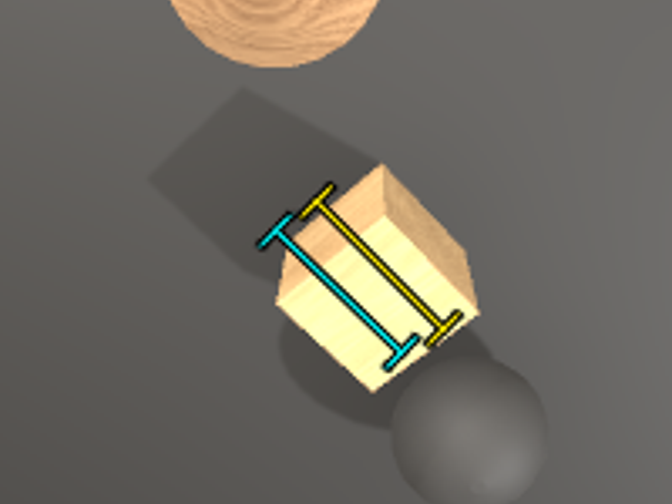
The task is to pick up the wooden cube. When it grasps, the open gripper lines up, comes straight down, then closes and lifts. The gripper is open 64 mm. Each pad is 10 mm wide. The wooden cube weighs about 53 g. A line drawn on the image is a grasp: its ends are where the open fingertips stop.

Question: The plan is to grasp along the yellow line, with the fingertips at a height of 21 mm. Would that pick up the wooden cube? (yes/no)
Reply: yes
